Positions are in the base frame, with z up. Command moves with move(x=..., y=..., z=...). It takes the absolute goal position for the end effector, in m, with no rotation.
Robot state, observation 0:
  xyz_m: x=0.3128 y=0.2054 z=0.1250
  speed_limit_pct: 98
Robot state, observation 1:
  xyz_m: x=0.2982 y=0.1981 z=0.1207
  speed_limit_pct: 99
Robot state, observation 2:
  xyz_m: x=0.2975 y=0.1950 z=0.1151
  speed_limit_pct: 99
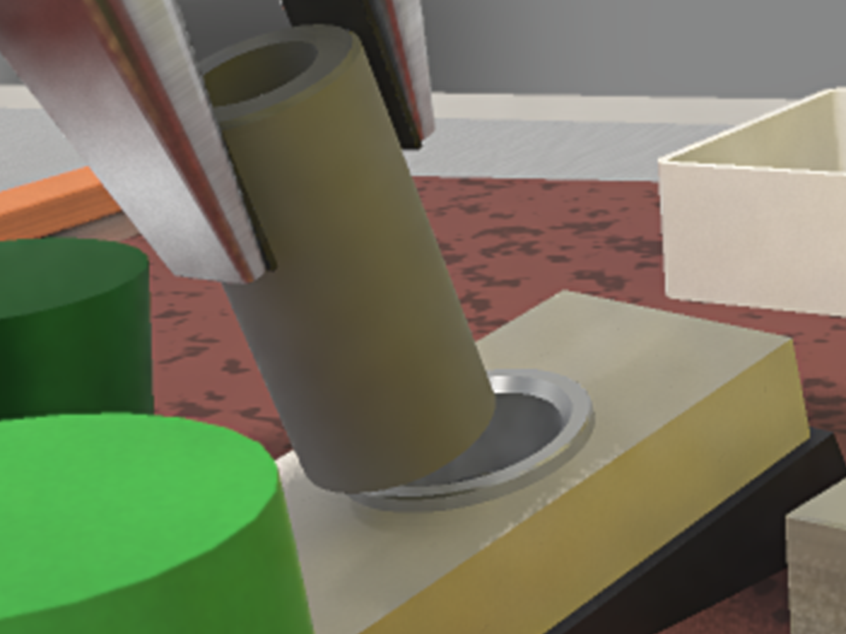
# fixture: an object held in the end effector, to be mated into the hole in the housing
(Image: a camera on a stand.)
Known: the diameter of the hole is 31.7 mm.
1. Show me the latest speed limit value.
99%
